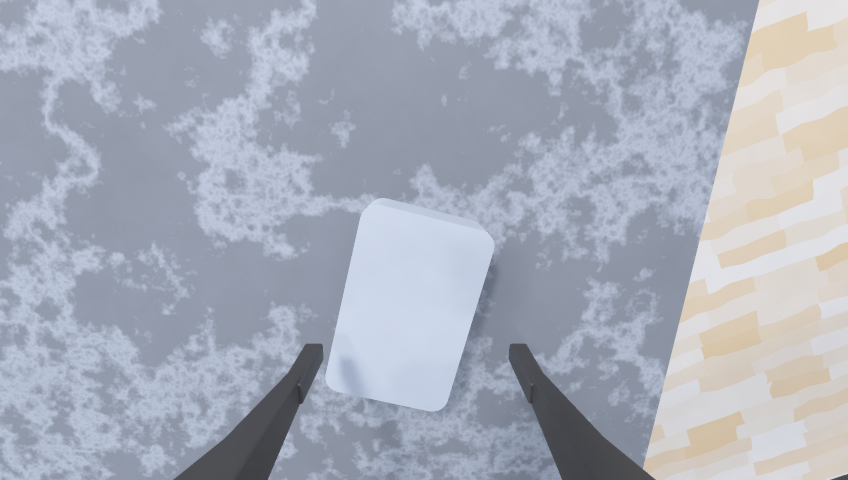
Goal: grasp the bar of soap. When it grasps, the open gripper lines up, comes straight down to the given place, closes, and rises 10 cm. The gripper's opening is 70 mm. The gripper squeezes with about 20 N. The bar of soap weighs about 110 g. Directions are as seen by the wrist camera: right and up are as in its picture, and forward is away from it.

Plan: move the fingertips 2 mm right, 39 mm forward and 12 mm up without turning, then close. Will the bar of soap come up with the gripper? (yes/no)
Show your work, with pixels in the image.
Open fingertips: [349, 302] and [493, 302]
Their height above the table: 9 mm
Way in: a finger hits the bar of soap at [337, 323].
Answer: no

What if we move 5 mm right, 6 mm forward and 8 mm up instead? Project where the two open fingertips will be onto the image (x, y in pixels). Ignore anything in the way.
[339, 327] and [517, 328]

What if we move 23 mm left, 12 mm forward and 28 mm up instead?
[275, 274] and [446, 275]
